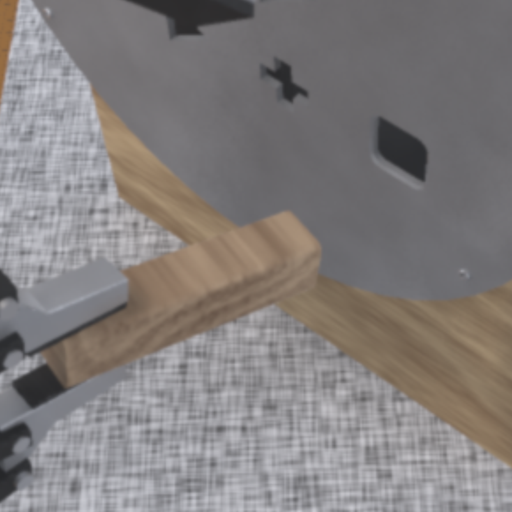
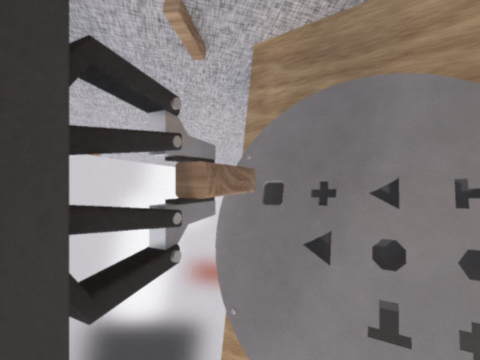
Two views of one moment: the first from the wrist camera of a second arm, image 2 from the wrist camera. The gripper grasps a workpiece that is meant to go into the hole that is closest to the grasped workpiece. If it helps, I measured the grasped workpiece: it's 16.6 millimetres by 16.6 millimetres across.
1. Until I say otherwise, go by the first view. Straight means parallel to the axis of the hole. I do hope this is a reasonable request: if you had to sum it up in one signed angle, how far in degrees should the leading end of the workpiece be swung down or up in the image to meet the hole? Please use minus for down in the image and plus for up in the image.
+19°
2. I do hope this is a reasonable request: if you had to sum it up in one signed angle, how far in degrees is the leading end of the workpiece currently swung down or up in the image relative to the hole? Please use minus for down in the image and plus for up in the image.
-19°
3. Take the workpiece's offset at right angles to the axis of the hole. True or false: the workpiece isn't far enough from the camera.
False
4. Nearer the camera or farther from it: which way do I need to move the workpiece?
Nearer the camera.
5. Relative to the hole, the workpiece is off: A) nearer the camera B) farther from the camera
B
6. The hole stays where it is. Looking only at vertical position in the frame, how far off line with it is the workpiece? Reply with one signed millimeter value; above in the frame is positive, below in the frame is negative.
-1.0 mm
